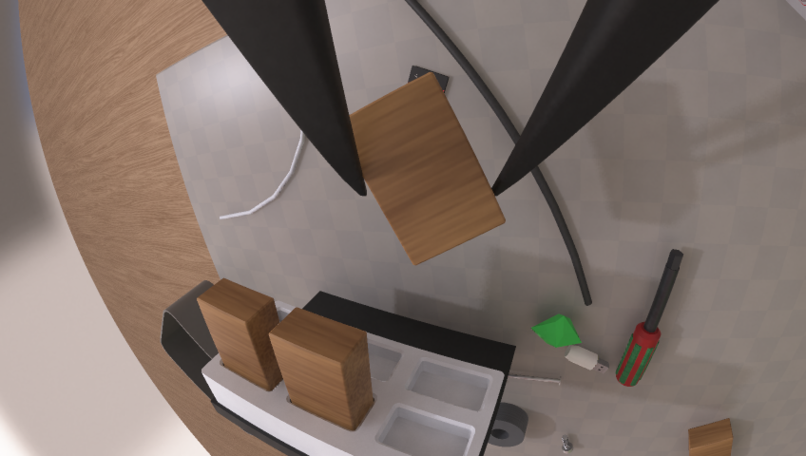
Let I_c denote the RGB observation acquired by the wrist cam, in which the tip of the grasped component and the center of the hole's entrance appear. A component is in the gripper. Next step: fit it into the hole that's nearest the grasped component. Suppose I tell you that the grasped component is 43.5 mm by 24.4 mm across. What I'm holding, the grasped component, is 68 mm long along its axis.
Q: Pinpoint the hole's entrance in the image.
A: [449, 383]
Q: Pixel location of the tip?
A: [457, 235]
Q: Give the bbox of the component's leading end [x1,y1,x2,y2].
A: [415, 207, 505, 265]
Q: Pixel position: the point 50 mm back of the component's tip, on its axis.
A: [404, 134]
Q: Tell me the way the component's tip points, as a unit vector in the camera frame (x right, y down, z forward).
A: [0.47, 0.84, 0.27]
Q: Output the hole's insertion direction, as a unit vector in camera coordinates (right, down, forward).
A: [0.00, 0.88, 0.47]
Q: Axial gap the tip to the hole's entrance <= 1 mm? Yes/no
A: no
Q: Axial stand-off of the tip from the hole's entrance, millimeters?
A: 100.2 mm
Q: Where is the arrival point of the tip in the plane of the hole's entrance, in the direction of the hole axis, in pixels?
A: [443, 378]
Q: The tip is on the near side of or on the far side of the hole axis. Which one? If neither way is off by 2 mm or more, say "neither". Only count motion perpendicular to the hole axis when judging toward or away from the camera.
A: far side
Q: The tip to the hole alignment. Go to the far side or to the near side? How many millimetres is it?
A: near side, 2.9 mm
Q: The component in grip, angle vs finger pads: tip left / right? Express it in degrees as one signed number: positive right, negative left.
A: 28
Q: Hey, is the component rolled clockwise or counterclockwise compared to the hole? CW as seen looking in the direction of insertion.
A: counterclockwise
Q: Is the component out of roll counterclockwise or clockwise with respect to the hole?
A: counterclockwise
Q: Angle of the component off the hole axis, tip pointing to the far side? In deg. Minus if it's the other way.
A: -5
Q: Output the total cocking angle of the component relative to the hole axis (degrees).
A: 30°
